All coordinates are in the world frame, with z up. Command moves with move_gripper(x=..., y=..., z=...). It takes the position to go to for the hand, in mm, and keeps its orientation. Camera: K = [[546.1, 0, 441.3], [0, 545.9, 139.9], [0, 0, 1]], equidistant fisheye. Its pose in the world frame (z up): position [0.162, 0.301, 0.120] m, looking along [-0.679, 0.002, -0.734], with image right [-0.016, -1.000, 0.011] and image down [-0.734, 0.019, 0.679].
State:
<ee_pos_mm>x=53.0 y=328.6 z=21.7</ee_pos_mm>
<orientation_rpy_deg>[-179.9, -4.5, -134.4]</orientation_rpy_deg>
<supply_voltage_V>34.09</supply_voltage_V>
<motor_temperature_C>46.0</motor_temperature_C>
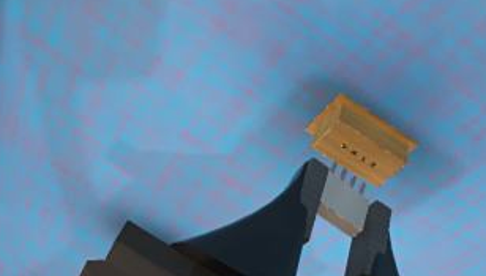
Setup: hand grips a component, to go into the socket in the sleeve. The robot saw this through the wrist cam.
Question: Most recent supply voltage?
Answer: 34.09 V
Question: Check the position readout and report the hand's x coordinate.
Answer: 53.0 mm
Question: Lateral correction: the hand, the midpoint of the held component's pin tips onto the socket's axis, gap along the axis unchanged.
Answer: move_gripper(x=55.9, y=325.9, z=21.7)
